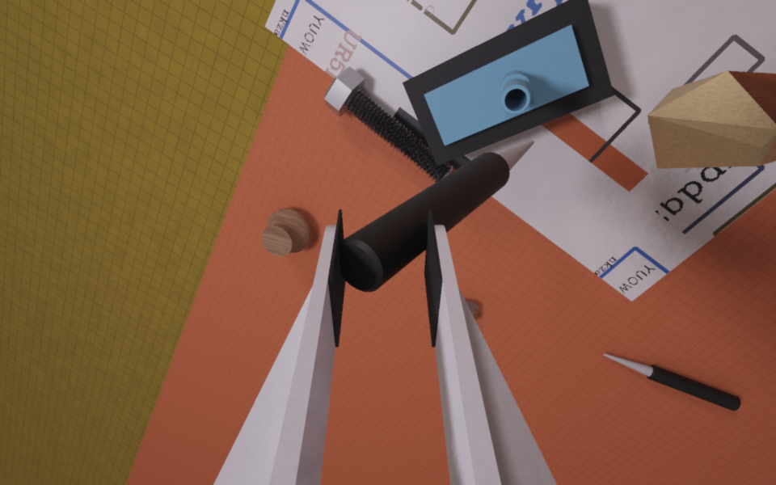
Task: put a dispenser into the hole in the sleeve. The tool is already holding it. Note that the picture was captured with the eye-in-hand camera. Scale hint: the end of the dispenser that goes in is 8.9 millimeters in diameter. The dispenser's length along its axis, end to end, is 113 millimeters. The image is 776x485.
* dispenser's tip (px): (531, 142)
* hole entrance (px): (515, 99)
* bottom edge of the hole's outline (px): (514, 111)
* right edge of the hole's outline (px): (526, 100)
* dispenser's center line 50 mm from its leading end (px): (479, 179)
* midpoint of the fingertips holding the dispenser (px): (385, 242)
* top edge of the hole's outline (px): (517, 88)
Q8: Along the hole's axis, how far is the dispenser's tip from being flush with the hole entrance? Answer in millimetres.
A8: Hard to tell from nearly end-on: about 13 to 34 mm. A look from the side would settle it.
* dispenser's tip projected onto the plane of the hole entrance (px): (529, 131)
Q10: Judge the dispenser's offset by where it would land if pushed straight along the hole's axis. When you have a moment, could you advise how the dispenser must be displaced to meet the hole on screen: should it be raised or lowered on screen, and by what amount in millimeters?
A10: Raised, 13.2 mm
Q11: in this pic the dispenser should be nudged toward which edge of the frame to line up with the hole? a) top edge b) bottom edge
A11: a
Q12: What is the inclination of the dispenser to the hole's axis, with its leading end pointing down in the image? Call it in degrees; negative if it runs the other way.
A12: -4
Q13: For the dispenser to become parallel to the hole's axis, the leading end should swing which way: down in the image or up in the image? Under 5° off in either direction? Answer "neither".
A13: neither
